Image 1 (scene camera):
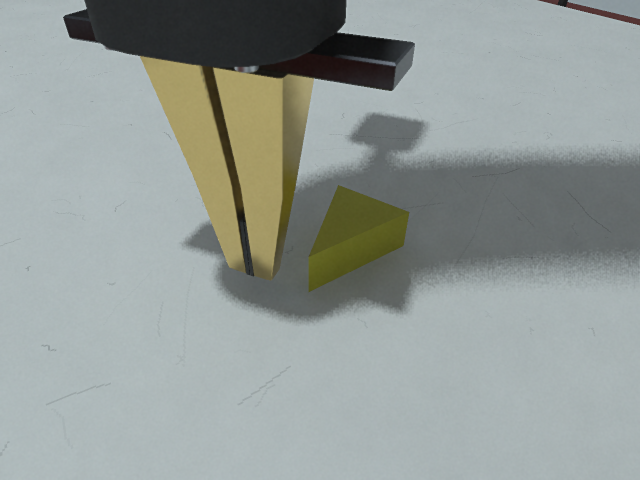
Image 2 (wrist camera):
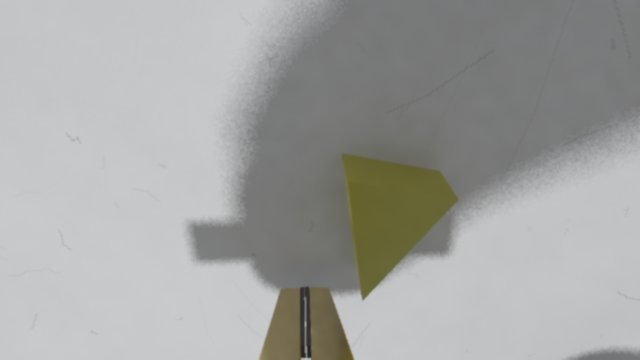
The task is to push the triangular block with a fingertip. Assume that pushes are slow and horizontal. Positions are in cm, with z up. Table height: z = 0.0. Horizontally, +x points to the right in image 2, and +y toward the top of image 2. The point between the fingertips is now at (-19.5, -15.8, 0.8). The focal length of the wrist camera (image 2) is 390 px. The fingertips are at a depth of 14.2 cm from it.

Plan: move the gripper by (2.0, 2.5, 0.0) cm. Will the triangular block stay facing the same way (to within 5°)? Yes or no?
No
